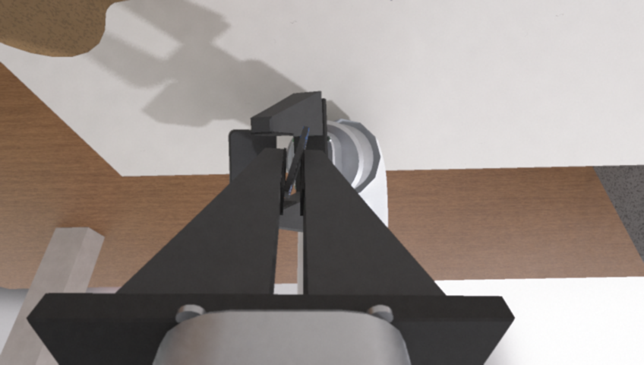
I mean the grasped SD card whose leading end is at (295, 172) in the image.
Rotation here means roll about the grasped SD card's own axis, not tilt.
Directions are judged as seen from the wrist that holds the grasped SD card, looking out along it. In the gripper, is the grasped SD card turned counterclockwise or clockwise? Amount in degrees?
16° clockwise
